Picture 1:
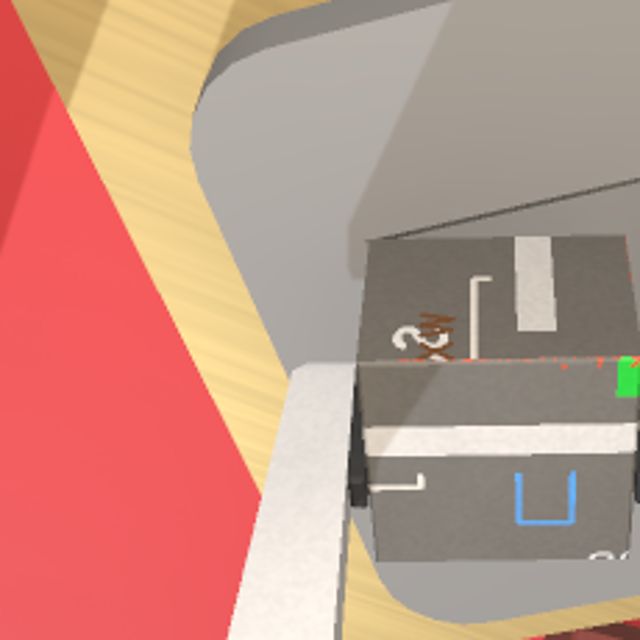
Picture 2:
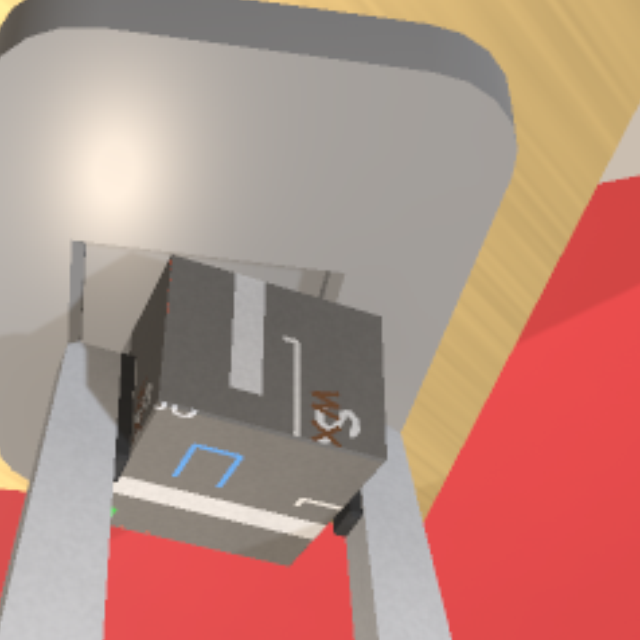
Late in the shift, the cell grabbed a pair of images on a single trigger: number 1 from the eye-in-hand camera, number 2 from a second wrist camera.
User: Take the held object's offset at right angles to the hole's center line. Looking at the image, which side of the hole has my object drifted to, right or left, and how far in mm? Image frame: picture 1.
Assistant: Left, 5.0 mm

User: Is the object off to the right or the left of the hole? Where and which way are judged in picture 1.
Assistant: It's off to the left.

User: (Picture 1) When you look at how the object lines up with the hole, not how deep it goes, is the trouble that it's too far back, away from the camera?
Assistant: Yes

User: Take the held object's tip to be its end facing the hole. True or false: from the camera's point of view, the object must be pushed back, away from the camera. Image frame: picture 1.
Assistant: False

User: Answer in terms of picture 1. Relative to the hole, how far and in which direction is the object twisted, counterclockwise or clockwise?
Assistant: It's twisted 14° clockwise.

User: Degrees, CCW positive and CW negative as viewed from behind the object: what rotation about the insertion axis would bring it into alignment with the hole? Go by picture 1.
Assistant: 14°
